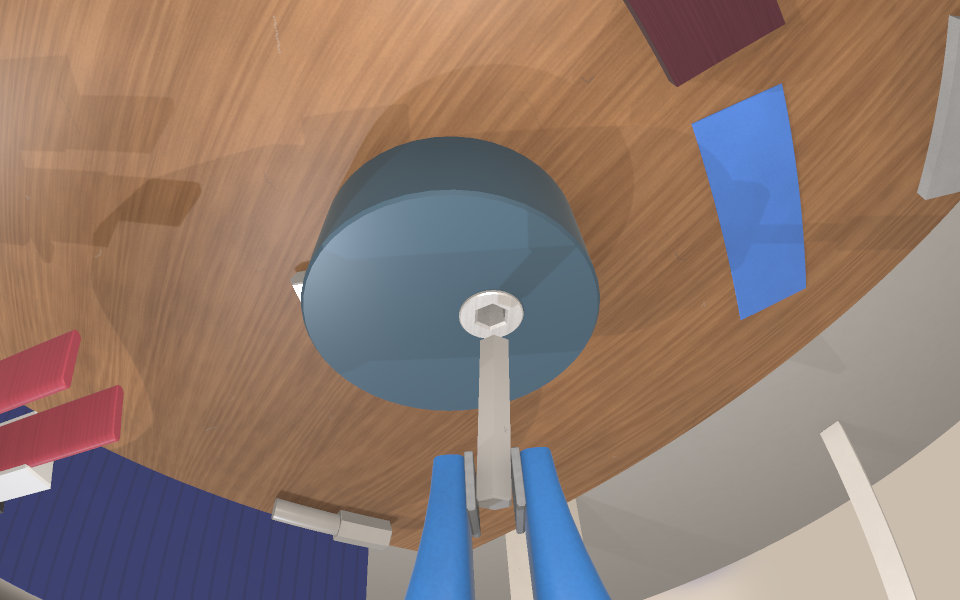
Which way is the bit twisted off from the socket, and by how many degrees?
Counterclockwise, 6.6°
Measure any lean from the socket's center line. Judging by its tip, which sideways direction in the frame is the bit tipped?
Right
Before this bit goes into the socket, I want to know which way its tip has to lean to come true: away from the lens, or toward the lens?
Away from the lens
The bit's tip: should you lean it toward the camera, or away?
away
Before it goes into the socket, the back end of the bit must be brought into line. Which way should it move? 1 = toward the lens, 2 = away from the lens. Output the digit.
1
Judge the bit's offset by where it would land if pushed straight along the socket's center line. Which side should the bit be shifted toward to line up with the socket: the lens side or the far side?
the far side
